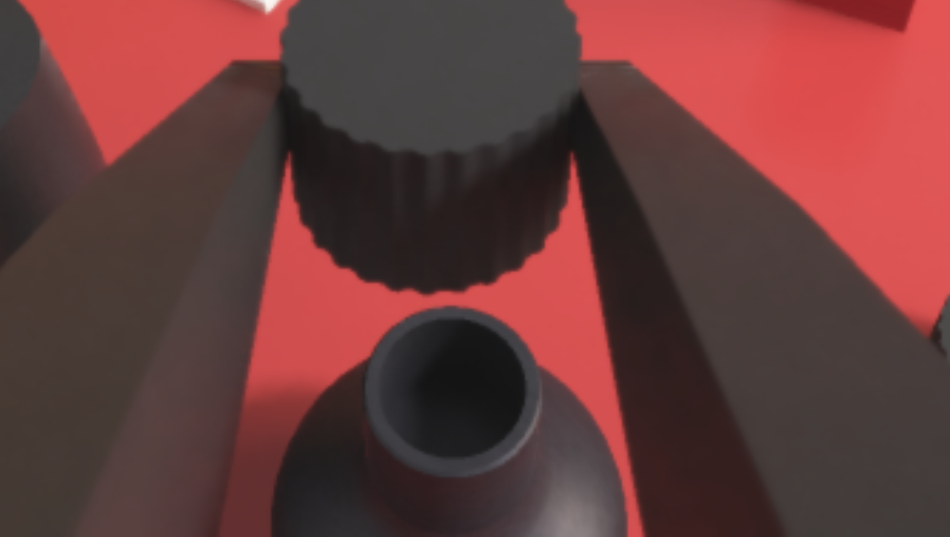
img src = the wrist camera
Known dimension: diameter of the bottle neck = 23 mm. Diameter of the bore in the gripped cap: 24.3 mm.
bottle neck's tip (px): (452, 385)
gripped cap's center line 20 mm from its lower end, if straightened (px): (431, 45)
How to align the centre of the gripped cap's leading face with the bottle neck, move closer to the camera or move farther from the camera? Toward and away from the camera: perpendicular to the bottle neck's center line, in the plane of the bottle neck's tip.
farther
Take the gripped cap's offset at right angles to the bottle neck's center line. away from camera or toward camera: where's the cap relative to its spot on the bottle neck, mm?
toward camera, 1.1 mm
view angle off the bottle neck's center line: 29 degrees
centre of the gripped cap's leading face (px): (430, 175)
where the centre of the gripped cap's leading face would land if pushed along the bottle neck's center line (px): (429, 393)
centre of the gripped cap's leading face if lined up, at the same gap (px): (457, 167)
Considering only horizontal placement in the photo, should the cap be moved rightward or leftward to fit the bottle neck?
It should be moved rightward.
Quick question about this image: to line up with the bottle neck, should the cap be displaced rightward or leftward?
It should be displaced rightward.
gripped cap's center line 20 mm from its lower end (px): (430, 38)
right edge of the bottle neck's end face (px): (538, 387)
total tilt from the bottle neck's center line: 2 degrees
